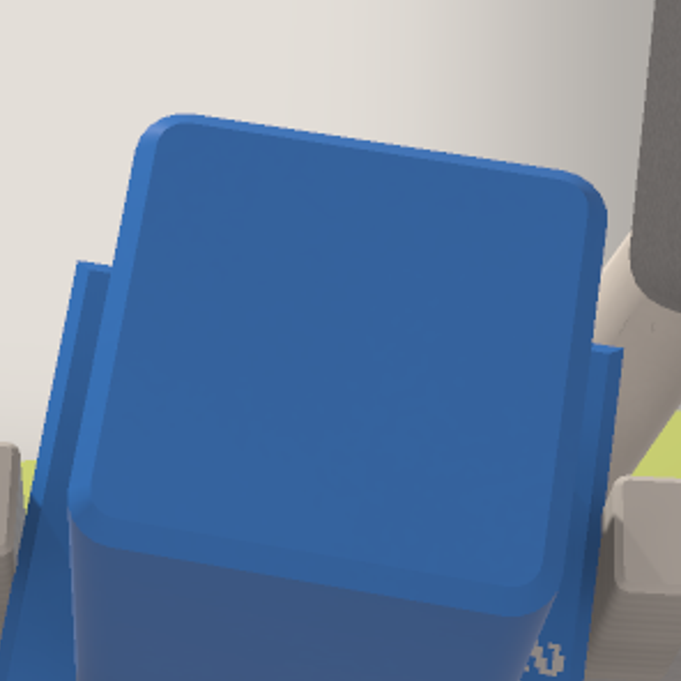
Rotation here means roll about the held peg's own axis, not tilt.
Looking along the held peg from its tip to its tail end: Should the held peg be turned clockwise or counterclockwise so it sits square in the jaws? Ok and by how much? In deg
Counterclockwise, 7.1°
